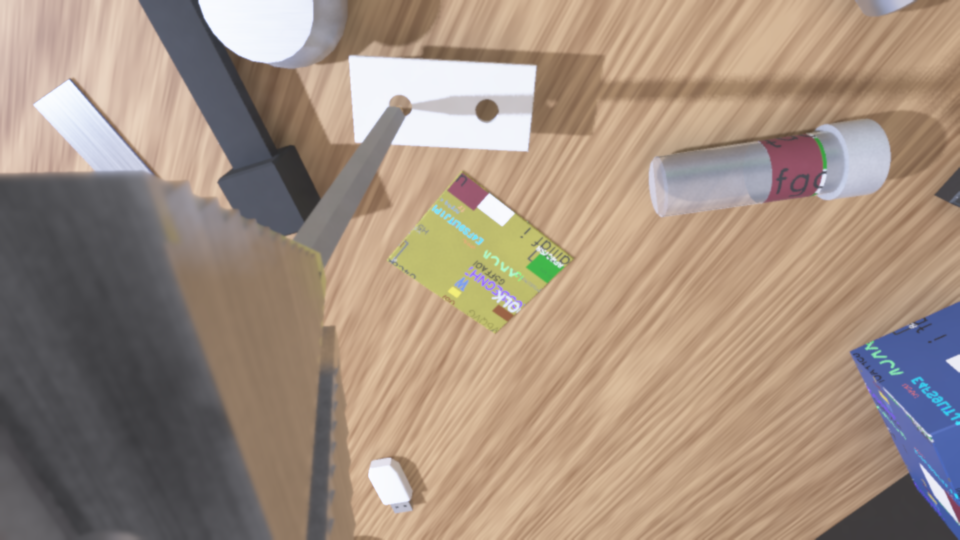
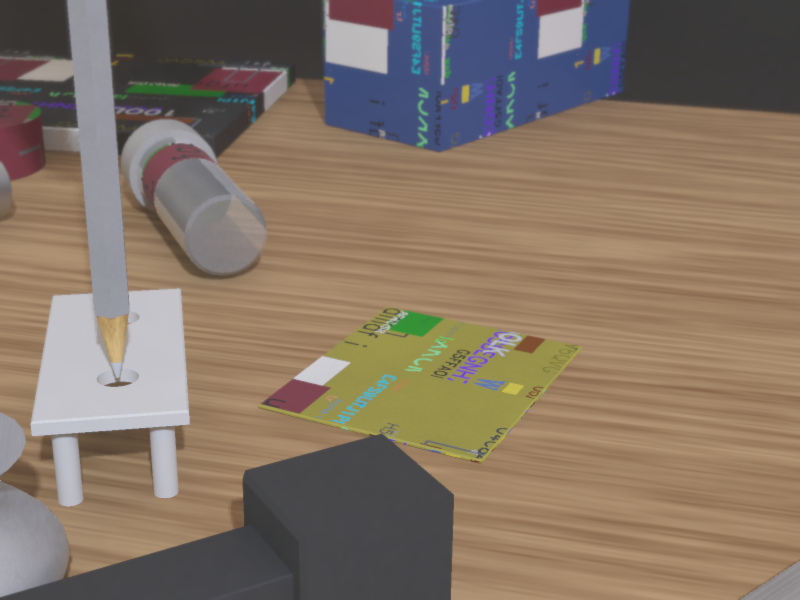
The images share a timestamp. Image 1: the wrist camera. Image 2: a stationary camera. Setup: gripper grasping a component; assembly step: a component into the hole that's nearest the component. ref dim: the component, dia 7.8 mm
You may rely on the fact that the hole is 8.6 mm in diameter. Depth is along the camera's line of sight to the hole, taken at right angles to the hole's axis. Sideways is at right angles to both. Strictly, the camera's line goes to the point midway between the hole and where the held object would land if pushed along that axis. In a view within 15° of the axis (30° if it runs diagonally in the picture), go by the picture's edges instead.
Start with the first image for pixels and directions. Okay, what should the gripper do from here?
It's lined up and straight, so guide it straight in.

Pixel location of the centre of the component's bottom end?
(400, 106)

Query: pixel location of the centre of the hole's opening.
(400, 106)

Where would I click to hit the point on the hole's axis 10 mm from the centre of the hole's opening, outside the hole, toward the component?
(396, 113)

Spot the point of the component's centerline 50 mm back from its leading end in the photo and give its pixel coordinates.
(374, 148)

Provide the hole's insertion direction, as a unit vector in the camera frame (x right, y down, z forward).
[0.01, -0.50, 0.87]

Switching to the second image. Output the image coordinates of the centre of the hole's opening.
(117, 377)

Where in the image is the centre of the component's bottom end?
(117, 376)

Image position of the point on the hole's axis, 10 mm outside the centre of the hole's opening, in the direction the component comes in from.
(114, 333)

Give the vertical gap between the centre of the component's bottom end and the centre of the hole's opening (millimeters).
0.2 mm

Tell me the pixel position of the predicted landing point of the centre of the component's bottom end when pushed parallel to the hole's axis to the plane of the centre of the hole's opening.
(117, 377)

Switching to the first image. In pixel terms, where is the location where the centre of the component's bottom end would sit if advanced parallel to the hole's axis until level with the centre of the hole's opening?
(400, 106)
